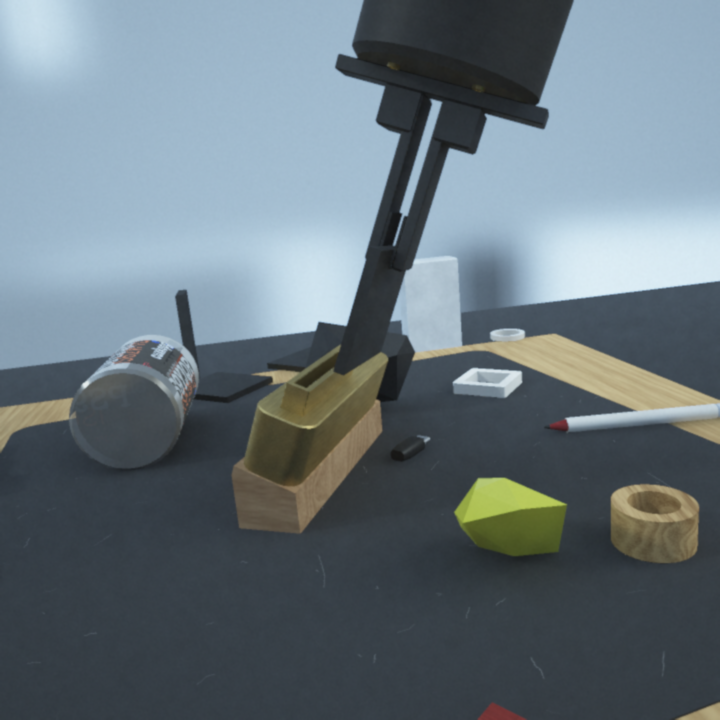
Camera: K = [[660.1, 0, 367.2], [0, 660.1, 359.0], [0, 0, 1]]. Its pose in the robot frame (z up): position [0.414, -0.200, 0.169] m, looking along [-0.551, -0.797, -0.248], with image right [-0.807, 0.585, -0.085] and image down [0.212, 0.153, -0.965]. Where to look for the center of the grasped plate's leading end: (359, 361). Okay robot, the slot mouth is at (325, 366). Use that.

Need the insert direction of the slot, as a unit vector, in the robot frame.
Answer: [0.22, -0.30, -0.93]
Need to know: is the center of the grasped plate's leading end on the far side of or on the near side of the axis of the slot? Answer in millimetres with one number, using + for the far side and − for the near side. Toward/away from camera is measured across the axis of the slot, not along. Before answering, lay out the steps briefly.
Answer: Leading end at (359, 361), slot at (325, 366)
Gap along the axis ≈ 8.3 mm
Pushed straight in, it lands at (354, 378)
Its miss has a component of 3.2 px to the near side
Scale that way ≈ 0.83 px/mm
Offset = 3.2 / 0.83 = 3.9 mm
Answer: -3.9
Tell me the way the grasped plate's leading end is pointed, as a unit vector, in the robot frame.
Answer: [0.28, -0.23, -0.93]
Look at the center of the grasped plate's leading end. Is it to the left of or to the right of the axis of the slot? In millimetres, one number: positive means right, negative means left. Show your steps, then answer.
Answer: Leading end at (359, 361), slot at (325, 366)
Gap along the axis ≈ 8.3 mm
Pushed straight in, it lands at (354, 378)
Its miss has a component of 30.6 px right
Scale that way ≈ 2.22 px/mm
Offset = 30.6 / 2.22 = 13.8 mm
Answer: 13.8
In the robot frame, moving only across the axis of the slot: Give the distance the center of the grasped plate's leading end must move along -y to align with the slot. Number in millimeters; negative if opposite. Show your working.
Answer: Move right ≈ -13.8 mm, along [-0.74, 0.58, -0.36]
Move to the far side ≈ 3.8 mm, along [-0.64, -0.76, 0.09]
y: -13.8 × 0.58 + 3.8 × -0.76 = -10.9 mm
Answer: 10.9
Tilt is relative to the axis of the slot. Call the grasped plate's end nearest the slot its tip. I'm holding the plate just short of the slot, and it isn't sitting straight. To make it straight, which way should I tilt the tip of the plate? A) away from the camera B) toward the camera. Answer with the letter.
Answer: A
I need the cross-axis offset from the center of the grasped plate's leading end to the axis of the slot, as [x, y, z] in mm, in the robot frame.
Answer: [7.7, -10.9, 5.3]
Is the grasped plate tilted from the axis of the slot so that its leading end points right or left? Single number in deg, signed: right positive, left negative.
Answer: 0
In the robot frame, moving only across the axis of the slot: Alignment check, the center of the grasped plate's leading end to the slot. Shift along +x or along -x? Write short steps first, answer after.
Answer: Move right ≈ -13.8 mm, along [-0.74, 0.58, -0.36]
Move to the far side ≈ 3.8 mm, along [-0.64, -0.76, 0.09]
x: -13.8 × -0.74 + 3.8 × -0.64 = 7.8 mm
Answer: +x
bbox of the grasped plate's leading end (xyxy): [332, 349, 380, 375]
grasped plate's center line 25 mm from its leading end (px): (375, 308)
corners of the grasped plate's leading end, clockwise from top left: (332, 371), (371, 349), (380, 352), (343, 375)
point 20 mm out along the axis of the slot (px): (336, 326)
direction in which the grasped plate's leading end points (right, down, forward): [-0.28, 0.92, 0.26]
